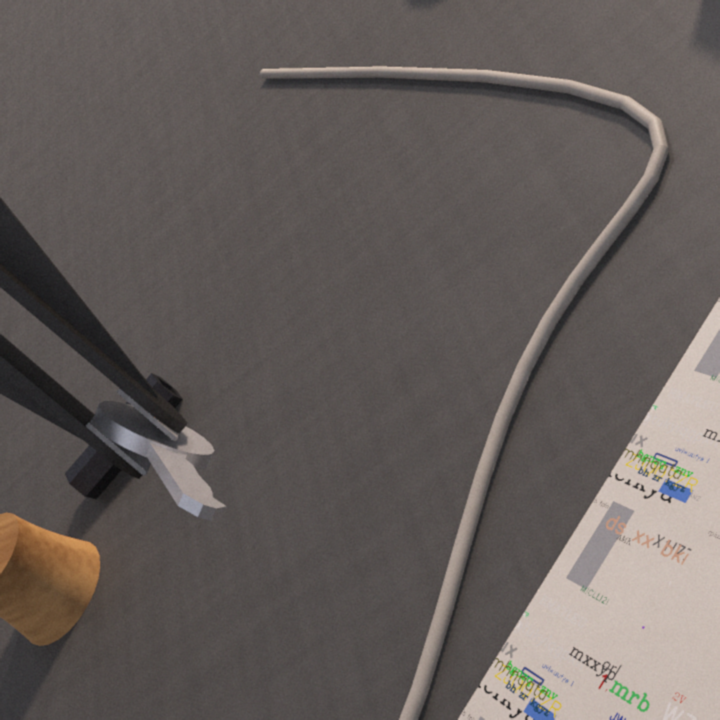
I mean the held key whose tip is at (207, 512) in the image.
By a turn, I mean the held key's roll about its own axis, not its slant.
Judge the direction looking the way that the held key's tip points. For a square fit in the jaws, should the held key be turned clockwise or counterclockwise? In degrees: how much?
19.2 degrees counterclockwise
